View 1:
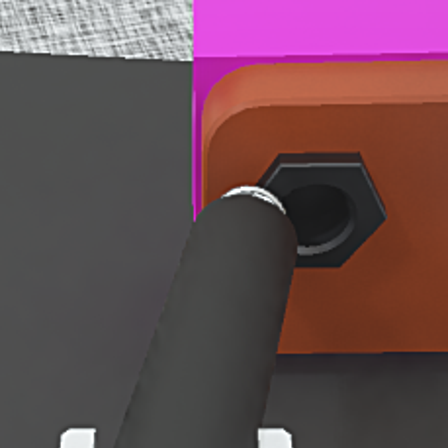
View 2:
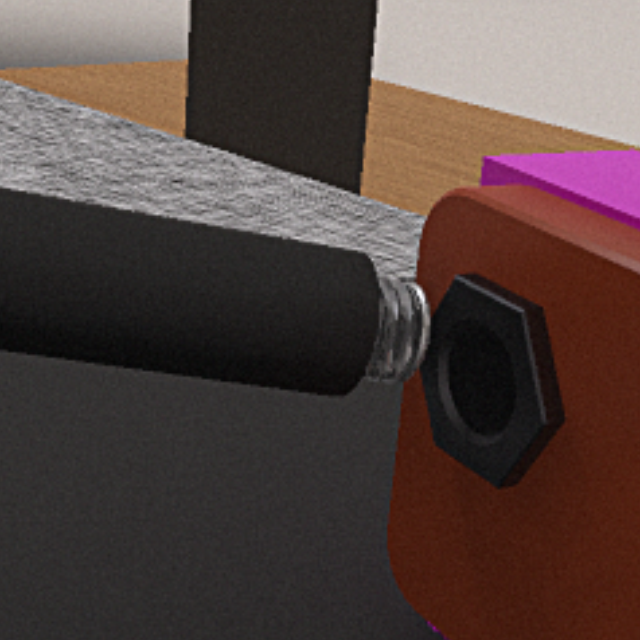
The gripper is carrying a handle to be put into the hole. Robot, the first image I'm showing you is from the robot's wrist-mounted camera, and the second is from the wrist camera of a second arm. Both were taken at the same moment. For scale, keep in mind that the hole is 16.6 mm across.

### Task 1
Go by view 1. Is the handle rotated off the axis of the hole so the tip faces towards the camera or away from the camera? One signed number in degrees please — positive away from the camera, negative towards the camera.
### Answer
+13
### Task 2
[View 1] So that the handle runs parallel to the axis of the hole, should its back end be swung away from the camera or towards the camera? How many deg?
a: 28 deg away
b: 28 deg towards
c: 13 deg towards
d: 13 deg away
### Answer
d
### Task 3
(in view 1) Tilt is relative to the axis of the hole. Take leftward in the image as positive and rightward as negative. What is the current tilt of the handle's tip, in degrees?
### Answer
-9°
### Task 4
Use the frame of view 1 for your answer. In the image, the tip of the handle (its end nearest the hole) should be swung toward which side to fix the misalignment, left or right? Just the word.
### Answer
left
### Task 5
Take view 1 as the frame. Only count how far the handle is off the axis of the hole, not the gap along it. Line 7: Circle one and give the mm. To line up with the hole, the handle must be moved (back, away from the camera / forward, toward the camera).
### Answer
Back, away from the camera, 5.4 mm
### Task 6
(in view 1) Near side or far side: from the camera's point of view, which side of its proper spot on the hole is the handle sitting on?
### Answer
Near side
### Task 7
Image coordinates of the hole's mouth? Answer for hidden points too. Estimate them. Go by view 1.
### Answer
(312, 220)
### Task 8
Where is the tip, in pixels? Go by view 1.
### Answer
(250, 220)
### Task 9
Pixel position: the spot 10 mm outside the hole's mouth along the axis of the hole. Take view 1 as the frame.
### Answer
(316, 253)
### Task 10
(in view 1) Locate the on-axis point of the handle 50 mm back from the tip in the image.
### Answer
(208, 369)
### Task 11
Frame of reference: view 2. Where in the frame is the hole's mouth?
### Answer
(475, 382)
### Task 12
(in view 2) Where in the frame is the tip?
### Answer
(407, 333)
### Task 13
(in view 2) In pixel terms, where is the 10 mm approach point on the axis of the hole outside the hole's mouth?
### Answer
(419, 391)
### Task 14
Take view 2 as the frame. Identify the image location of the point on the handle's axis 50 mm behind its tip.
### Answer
(78, 281)
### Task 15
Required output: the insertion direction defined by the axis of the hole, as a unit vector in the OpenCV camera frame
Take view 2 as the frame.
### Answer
[0.80, -0.13, 0.58]
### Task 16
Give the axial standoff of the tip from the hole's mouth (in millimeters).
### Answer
3.1 mm
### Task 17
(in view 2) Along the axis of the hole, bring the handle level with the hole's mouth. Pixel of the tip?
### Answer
(424, 331)
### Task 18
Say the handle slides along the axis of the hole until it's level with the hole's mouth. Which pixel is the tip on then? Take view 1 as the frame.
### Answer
(249, 210)
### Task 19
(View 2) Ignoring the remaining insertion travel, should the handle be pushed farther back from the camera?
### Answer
No.
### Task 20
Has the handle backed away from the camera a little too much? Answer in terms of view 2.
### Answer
Yes
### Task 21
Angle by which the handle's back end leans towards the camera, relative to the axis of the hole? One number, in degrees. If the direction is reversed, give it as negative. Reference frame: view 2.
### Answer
-6
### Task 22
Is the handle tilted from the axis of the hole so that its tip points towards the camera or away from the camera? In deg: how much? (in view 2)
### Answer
Towards, 6 deg
